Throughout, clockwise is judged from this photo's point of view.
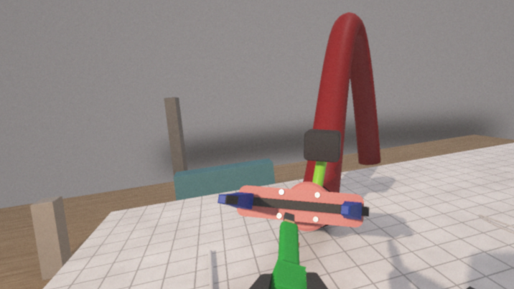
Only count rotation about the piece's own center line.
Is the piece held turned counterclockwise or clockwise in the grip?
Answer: Clockwise
